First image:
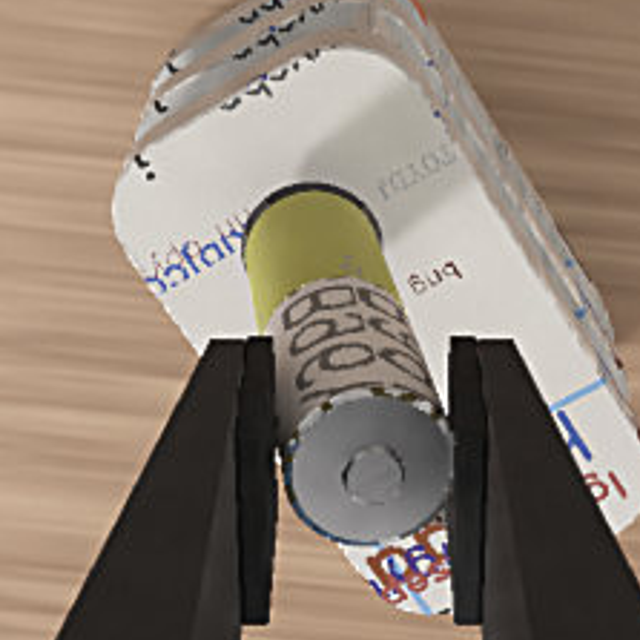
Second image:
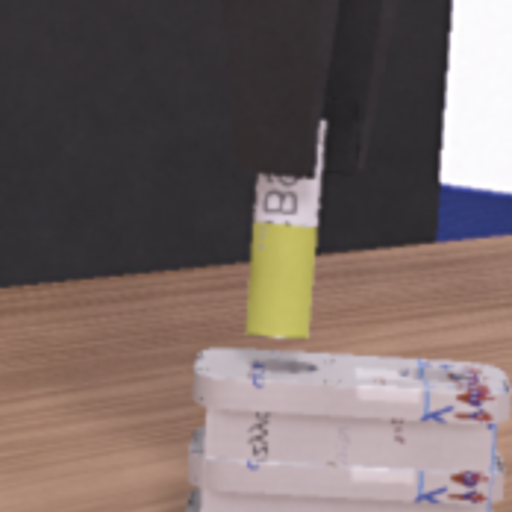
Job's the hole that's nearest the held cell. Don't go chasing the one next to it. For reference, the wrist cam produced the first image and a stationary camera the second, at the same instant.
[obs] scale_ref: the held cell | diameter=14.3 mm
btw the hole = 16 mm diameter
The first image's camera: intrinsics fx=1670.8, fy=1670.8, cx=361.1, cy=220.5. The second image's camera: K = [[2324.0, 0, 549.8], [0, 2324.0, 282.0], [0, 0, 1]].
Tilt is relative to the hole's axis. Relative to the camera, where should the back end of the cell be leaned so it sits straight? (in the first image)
Away from the camera
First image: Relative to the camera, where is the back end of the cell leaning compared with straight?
Toward the camera
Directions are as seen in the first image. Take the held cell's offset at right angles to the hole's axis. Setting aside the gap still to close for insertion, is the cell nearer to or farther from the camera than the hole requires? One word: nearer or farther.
nearer
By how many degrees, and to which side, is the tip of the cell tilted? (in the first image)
7° to the left
